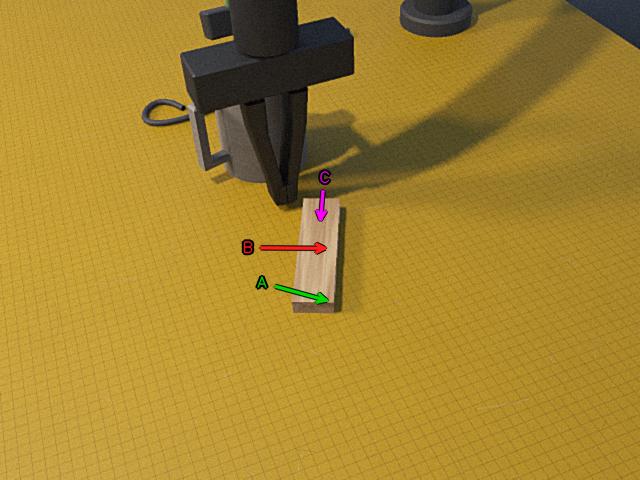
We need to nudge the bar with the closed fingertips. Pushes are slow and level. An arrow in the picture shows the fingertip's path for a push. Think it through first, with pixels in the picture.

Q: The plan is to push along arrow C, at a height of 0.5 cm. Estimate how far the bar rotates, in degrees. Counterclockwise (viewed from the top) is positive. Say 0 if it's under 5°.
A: Center of mass: (317, 252)
Path: (322, 191) to (320, 219)
The line of the push goes through the center of mass.
That leaves almost no lever to turn it.
Answer: 0
